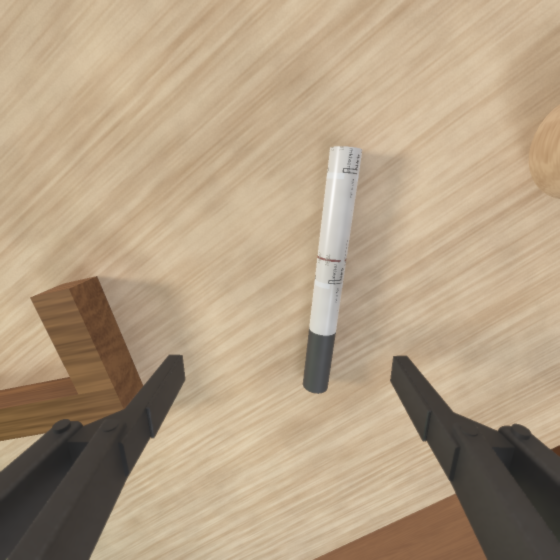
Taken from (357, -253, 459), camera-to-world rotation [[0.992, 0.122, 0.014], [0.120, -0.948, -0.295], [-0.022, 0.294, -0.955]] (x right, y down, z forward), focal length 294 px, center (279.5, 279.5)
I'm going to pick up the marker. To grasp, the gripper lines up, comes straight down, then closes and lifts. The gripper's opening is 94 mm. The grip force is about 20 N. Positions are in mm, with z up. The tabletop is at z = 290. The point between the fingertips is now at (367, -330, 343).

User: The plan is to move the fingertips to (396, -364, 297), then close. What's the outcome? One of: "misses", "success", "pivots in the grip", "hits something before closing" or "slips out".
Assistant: success

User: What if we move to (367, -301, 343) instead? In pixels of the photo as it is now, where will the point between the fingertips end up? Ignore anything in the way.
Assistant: (295, 310)

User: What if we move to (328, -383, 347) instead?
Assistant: (194, 455)

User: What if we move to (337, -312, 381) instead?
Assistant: (199, 379)
